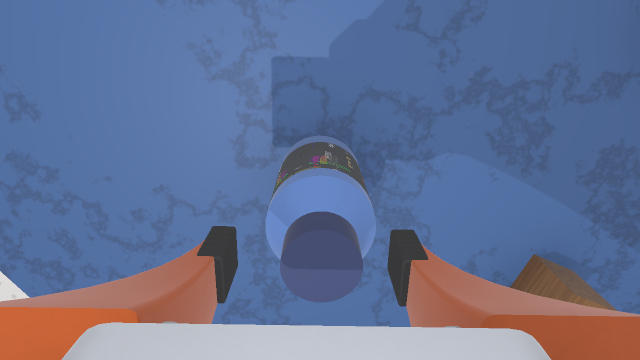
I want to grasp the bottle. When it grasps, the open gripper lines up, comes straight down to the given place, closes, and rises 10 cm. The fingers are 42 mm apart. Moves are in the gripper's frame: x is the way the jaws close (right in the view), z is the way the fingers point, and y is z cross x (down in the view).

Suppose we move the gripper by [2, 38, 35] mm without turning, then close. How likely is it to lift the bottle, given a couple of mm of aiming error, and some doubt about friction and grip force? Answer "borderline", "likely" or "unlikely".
unlikely
